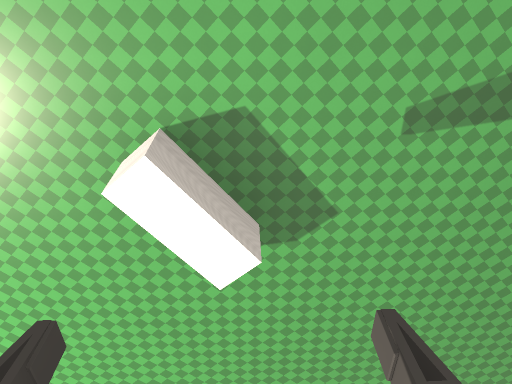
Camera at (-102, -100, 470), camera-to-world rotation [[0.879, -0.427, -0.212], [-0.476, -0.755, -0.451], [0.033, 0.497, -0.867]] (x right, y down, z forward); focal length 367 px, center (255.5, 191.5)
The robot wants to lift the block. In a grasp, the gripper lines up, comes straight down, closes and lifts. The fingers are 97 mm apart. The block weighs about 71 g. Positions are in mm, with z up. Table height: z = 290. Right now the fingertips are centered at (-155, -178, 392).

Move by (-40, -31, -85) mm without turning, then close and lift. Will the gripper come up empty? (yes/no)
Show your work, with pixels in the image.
Open fingertips: (110, 265) and (279, 260)
Their height above the table: 16 mm
Way in: clear.
The fingers overlap it by 18 mm from their tips.
They meet a corner or a slope.
That's too steep for friction to hold.
Answer: yes

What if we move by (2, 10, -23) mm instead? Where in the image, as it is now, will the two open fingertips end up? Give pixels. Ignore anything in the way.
(74, 259) and (348, 251)
